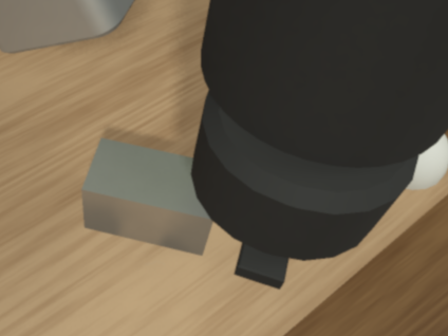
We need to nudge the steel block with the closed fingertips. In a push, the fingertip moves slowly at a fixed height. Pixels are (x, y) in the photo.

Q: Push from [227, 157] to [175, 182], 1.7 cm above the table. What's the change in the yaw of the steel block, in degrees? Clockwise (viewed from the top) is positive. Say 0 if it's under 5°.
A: 14
